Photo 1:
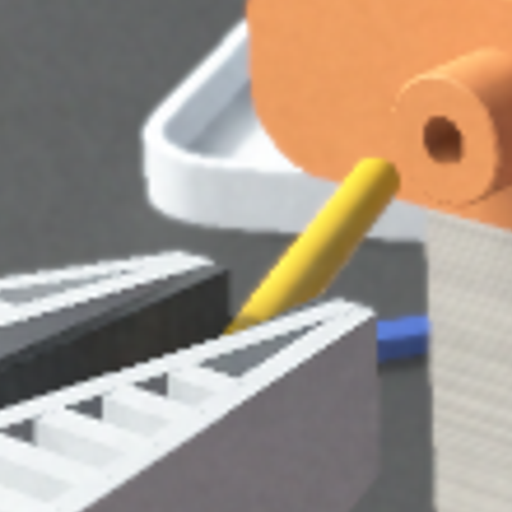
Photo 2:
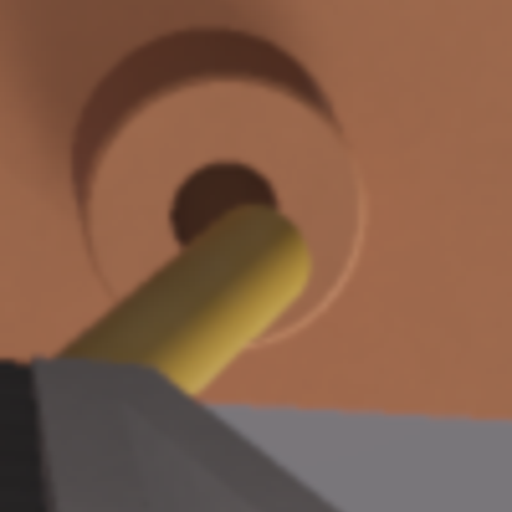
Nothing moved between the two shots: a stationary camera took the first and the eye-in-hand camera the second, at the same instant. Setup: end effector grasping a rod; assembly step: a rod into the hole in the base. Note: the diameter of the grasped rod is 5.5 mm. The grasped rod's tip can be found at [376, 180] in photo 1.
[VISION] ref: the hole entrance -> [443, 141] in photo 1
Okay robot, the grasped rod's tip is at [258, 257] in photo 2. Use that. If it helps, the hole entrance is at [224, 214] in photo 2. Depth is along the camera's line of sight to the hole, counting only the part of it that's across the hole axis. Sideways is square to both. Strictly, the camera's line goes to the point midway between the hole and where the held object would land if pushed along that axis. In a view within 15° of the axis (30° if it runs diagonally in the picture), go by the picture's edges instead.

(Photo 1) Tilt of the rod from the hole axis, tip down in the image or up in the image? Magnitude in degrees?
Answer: up, 12 degrees
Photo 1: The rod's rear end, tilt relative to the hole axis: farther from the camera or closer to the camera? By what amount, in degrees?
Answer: closer, 22 degrees
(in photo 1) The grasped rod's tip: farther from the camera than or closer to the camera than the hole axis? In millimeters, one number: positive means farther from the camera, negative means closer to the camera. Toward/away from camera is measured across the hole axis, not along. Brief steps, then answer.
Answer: Photo 1: tip at [376, 180], hole at [443, 141]
Photo 2: tip at [258, 257], hole at [224, 214]
Let g be the gap along the axis, d the offset away from photo 1's camera, and s the offset downward in photo 1
s ≈ 0.8 mm
In photo 1 it looks 8.4 mm out along the axis: 0.7 g + 0.71 d = 8.4
In photo 2 it looks 0.9 mm across the axis (right is positive): 0.99 d - 0.14 s = 0.9
Solving: g = 11.0 mm, d = 1.0 mm
Answer: +1.0
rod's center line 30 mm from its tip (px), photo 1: [296, 285]
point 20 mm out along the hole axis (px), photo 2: [266, 341]
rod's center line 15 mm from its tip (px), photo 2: [157, 346]
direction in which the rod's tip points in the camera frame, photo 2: [0.36, -0.07, 0.93]
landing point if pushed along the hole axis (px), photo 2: [236, 193]
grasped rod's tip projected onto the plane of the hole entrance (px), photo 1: [440, 150]
